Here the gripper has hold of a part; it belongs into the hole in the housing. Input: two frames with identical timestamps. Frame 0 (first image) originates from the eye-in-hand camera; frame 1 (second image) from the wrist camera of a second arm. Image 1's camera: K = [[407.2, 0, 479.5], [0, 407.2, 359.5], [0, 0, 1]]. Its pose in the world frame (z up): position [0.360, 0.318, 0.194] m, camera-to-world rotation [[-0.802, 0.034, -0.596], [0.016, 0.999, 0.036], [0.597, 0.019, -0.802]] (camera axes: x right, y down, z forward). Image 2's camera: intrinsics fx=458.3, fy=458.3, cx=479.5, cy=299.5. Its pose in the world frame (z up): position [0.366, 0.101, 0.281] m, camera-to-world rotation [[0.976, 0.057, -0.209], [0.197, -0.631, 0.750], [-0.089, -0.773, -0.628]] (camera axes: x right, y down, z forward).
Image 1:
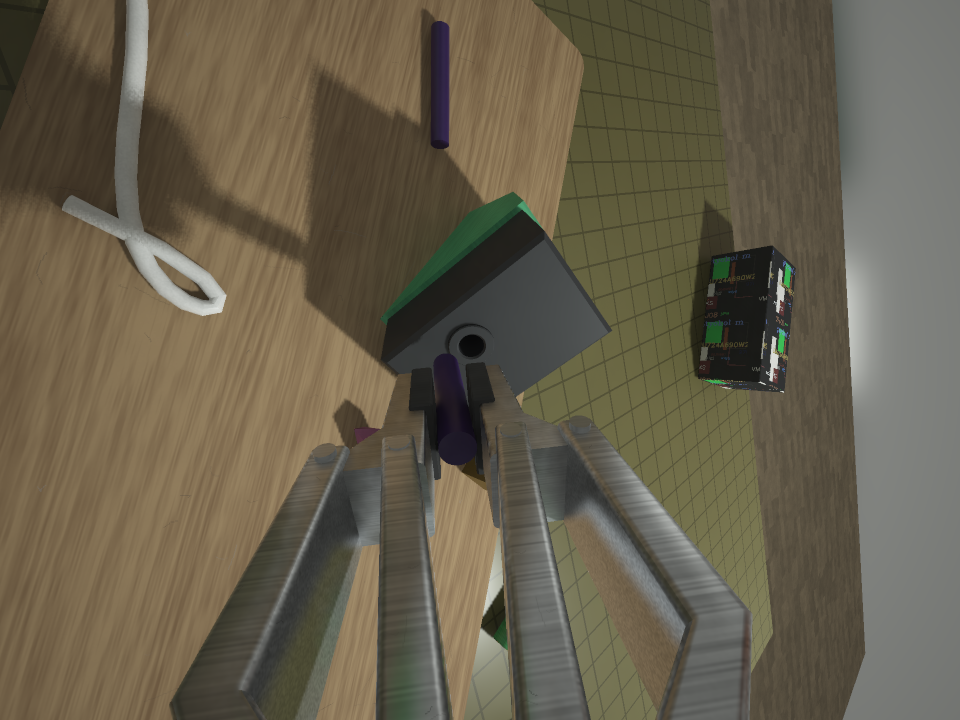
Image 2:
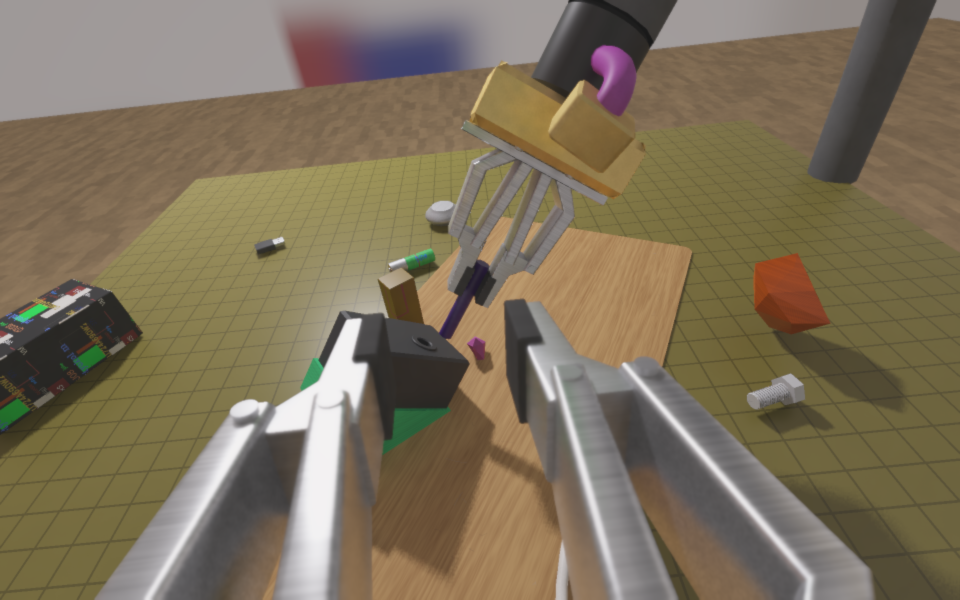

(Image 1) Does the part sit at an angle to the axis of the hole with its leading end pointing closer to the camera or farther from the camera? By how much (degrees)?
farther, 11°

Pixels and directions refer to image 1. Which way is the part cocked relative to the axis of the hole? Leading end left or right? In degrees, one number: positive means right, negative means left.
-2

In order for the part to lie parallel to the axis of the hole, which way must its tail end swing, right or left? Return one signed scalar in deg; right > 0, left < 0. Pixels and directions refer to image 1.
-2
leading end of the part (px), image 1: [445, 365]
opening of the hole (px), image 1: [471, 346]
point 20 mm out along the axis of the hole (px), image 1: [476, 372]
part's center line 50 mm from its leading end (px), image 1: [454, 427]
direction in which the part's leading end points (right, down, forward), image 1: [-0.13, -0.33, 0.93]
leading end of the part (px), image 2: [445, 334]
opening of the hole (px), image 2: [424, 342]
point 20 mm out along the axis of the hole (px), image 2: [436, 317]
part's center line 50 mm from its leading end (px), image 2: [475, 277]
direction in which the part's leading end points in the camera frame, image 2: [-0.44, 0.81, 0.39]
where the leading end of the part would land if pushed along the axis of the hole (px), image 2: [439, 347]
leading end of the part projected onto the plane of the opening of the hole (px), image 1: [444, 351]

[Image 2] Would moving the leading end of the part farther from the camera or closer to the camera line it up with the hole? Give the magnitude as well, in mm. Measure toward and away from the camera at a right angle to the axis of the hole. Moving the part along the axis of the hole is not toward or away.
closer, 3.0 mm

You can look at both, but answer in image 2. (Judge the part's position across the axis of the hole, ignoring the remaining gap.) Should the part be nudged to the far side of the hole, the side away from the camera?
No
